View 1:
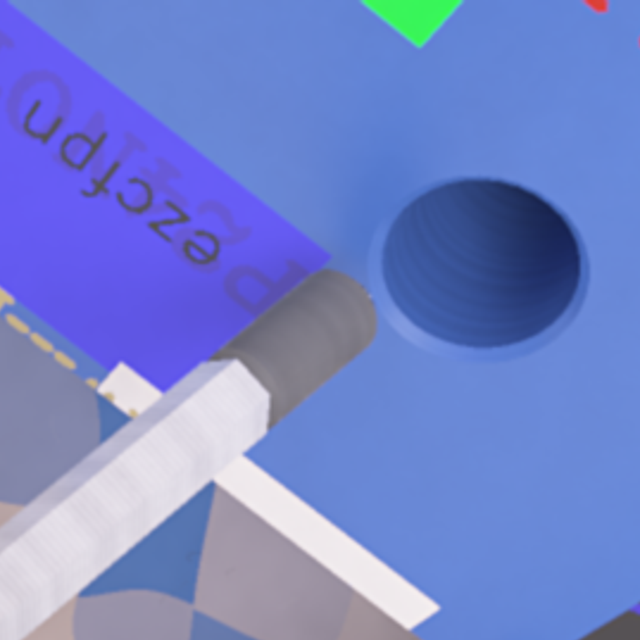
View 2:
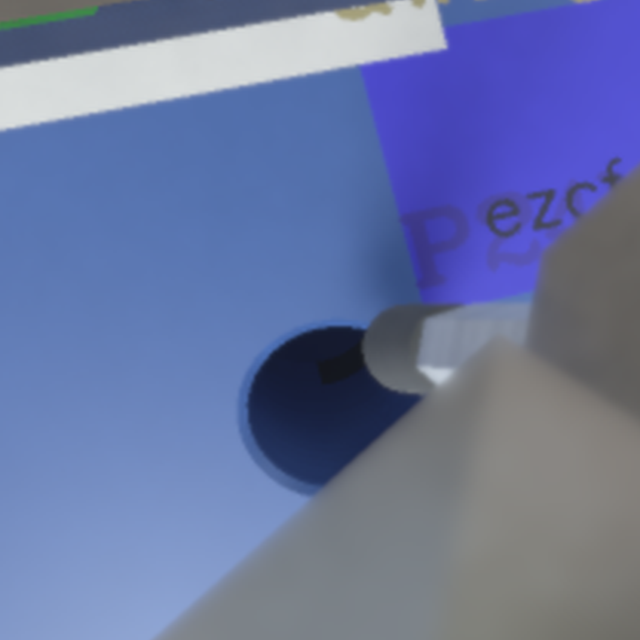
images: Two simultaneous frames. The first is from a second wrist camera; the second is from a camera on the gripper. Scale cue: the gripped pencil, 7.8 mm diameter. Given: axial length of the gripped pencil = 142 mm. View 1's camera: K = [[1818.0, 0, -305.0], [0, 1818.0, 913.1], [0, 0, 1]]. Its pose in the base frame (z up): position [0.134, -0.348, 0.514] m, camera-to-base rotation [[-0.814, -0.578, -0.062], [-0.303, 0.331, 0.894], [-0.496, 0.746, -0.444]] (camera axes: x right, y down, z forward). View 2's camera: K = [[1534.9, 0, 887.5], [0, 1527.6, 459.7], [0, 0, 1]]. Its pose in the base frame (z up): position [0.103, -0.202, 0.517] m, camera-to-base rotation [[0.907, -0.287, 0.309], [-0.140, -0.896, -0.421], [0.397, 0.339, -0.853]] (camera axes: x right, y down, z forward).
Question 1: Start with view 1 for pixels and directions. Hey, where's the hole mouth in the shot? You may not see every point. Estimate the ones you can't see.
[475, 273]
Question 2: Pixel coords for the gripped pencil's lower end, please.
[345, 305]
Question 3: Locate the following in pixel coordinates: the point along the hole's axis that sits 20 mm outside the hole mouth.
[396, 425]
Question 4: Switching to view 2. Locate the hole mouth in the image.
[340, 411]
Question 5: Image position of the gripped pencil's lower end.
[404, 347]
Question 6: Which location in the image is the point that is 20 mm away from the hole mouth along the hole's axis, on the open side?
[363, 488]
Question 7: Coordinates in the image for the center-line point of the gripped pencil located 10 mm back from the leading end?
[443, 350]
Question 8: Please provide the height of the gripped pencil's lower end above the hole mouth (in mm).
5.0
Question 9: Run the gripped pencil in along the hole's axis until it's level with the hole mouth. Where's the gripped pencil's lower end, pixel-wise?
[396, 332]
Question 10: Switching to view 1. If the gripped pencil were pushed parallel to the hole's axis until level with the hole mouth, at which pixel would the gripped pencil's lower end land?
[365, 270]
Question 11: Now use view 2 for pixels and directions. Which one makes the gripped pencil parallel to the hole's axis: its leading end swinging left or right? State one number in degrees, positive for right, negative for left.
16
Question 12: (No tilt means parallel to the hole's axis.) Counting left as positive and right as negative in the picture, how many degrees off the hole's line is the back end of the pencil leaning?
-16°
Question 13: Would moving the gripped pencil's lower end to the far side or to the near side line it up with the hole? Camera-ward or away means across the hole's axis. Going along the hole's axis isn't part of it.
far side
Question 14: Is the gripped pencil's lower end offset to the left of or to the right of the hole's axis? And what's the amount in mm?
7.1 mm right
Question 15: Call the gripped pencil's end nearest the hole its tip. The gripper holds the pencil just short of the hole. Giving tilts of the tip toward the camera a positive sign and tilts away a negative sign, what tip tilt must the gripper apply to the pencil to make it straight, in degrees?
+11°
